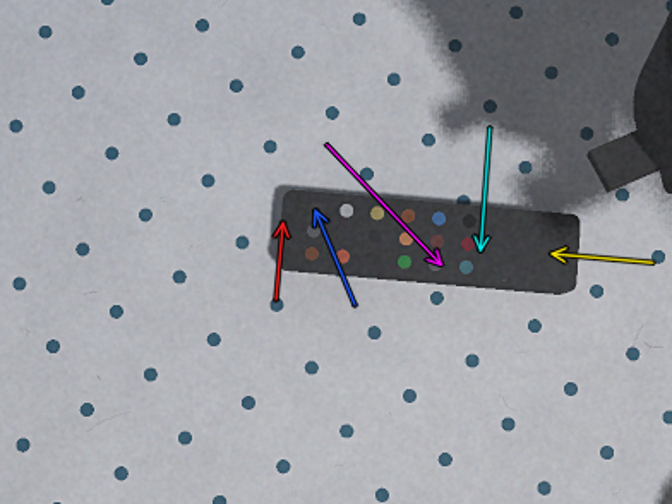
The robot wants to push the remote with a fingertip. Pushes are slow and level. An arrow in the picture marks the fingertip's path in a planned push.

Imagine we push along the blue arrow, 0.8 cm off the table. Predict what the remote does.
It slides, and turns clockwise by about 25° (seen from above).
